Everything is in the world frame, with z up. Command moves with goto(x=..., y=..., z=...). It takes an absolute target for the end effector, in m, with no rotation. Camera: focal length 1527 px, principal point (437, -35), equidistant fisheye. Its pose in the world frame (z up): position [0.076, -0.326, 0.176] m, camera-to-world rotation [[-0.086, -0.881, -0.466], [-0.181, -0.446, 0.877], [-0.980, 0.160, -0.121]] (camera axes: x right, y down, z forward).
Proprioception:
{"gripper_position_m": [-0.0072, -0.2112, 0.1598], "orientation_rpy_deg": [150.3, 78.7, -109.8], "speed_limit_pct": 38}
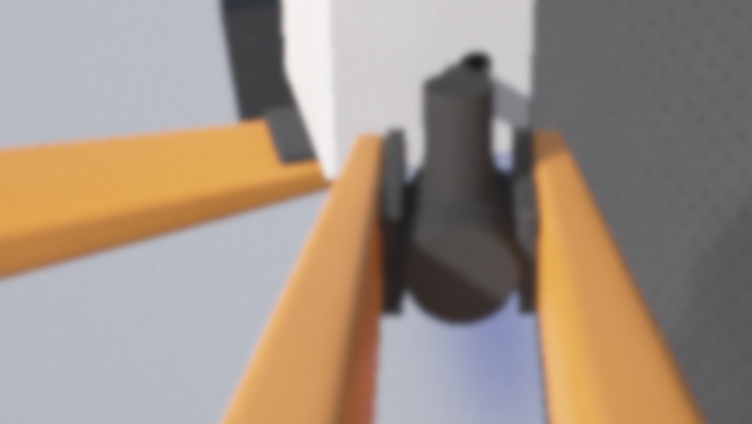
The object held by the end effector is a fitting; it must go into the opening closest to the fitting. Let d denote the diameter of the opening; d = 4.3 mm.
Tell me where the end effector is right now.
[-0.0072, -0.2112, 0.1598]
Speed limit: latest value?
38%
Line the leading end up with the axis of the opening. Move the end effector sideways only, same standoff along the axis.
goto(x=-0.0073, y=-0.2110, z=0.1574)
